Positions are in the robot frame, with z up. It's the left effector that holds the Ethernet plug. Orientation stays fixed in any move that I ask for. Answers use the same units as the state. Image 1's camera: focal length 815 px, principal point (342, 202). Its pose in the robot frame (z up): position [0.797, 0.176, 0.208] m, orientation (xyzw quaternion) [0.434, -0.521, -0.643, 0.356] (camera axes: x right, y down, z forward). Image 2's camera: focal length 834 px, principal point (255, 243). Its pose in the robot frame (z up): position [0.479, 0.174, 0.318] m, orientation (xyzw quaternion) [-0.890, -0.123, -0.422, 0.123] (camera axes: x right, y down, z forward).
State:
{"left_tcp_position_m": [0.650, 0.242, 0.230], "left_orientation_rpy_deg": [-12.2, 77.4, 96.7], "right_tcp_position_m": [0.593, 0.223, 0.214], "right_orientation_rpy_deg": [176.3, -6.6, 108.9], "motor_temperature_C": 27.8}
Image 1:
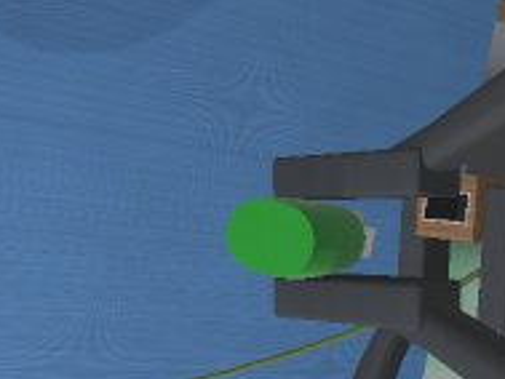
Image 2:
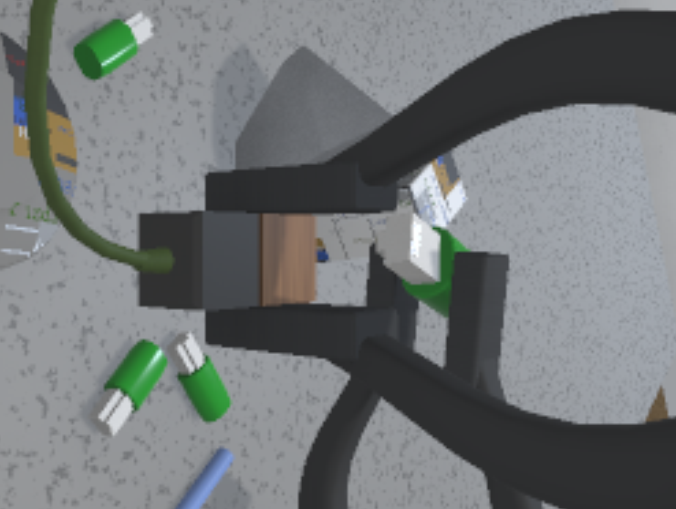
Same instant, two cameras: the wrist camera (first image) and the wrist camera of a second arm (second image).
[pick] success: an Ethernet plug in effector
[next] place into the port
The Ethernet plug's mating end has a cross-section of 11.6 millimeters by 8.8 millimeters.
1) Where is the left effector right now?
[0.650, 0.242, 0.230]
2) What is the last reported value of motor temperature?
27.8 C
